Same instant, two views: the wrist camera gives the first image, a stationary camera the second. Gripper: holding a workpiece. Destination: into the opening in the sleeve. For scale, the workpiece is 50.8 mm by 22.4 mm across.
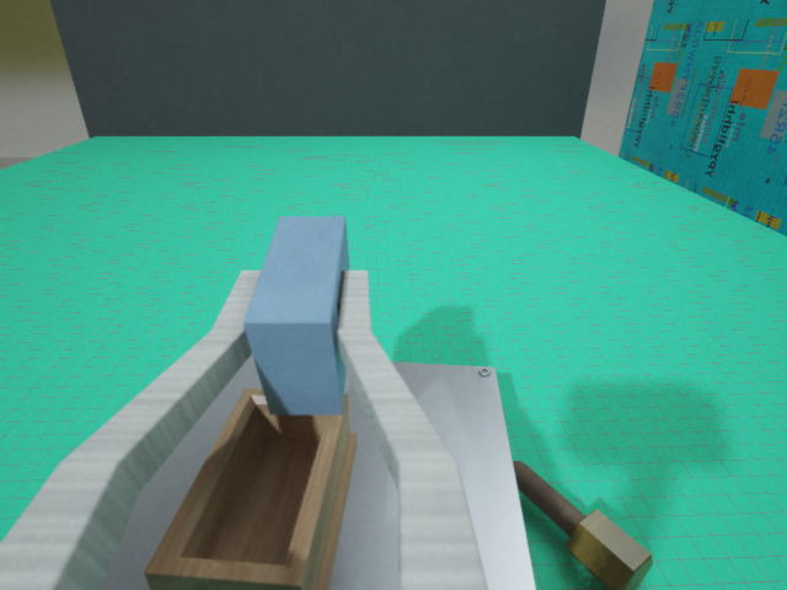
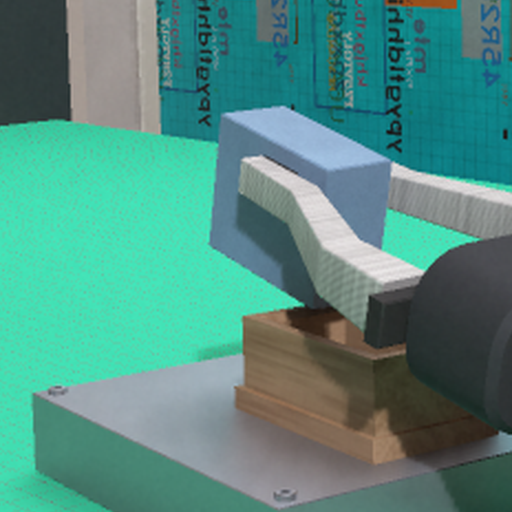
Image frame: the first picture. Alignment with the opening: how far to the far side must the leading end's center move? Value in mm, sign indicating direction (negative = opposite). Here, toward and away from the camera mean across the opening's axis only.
-38.9

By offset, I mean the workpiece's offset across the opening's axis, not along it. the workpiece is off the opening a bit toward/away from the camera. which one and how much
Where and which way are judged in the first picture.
away, 38.9 mm

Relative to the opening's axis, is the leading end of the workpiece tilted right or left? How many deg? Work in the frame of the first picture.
Right, 3.7°

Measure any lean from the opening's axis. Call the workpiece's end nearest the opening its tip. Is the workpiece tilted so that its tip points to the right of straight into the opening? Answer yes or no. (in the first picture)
yes

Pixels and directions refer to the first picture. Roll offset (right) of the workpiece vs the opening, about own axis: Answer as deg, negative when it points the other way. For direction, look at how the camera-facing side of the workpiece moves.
4.5

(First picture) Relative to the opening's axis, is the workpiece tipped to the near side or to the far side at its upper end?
Near side

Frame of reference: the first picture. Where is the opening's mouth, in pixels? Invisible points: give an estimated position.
(266, 465)

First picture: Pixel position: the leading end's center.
(316, 354)

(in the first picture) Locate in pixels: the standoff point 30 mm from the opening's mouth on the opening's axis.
(252, 380)

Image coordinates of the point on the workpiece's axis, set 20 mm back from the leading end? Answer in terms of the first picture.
(309, 313)

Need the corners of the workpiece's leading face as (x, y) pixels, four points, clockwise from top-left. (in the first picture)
(296, 306), (351, 306), (340, 414), (272, 414)

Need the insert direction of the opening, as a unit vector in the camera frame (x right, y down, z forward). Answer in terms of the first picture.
[-0.01, 0.88, 0.47]

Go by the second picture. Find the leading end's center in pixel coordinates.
(290, 271)

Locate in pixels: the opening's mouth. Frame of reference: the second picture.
(360, 326)

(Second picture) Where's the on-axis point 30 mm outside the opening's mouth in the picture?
(358, 216)

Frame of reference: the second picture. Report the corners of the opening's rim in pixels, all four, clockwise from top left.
(268, 316), (344, 303), (457, 336), (378, 352)

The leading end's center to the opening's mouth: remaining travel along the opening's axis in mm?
7.6 mm

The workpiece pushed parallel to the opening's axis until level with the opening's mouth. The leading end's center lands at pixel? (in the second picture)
(291, 297)

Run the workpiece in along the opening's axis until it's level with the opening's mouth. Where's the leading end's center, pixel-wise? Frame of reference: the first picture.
(317, 371)

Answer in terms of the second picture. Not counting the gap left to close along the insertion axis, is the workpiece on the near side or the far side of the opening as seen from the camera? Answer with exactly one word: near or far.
far
